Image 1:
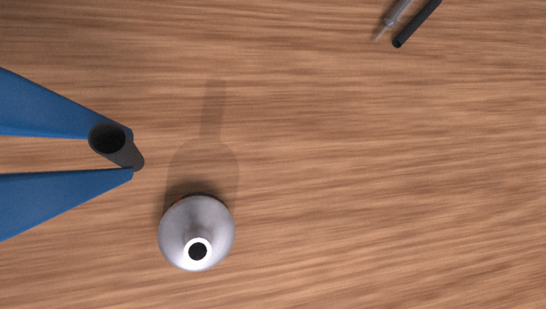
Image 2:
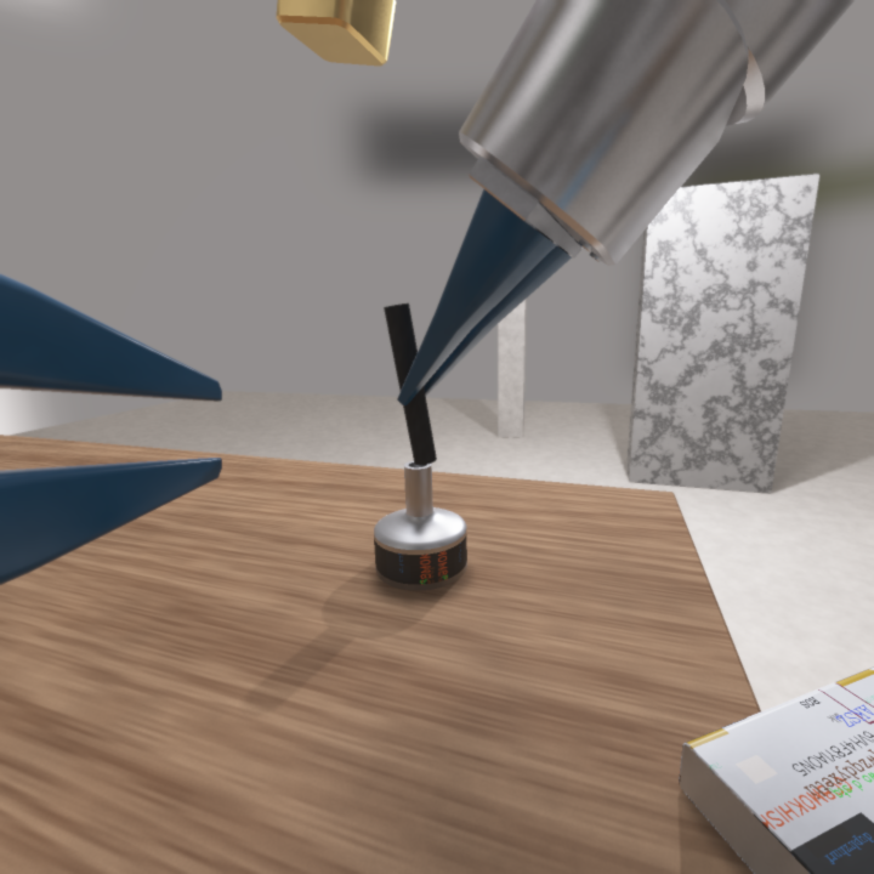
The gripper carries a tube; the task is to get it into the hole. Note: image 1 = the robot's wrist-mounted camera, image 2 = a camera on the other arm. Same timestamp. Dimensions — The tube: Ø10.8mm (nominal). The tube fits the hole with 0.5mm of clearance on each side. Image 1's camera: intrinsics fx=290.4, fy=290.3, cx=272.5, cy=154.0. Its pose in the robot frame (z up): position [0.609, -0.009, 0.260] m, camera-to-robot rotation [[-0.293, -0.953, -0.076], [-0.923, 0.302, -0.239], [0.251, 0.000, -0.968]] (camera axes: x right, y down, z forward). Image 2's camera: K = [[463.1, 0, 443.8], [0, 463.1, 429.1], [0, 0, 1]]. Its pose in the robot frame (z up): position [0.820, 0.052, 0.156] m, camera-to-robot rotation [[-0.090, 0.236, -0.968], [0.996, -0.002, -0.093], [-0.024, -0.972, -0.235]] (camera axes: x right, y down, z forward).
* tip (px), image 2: (425, 460)
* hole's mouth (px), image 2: (417, 464)
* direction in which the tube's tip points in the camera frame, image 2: [0.16, 0.94, 0.31]
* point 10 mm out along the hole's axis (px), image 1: (197, 256)
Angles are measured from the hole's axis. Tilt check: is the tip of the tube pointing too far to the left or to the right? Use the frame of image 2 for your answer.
right
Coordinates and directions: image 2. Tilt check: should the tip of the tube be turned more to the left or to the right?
left
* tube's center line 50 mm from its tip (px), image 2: (405, 354)
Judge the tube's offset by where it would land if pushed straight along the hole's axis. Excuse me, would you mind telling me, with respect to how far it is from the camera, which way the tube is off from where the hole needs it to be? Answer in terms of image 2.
Too near the camera
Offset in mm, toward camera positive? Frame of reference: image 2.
66.4 mm
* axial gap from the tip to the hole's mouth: 23.2 mm
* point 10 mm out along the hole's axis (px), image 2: (417, 449)
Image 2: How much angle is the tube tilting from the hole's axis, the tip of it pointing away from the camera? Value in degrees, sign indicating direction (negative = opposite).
4
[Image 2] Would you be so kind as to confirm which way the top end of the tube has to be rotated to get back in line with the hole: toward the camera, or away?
Away
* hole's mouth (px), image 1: (197, 251)
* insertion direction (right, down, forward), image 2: [0.02, 0.97, 0.23]
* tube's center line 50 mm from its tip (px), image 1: (119, 148)
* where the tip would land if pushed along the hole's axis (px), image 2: (427, 507)
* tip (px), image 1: (133, 161)
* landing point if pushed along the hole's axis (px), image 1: (141, 161)
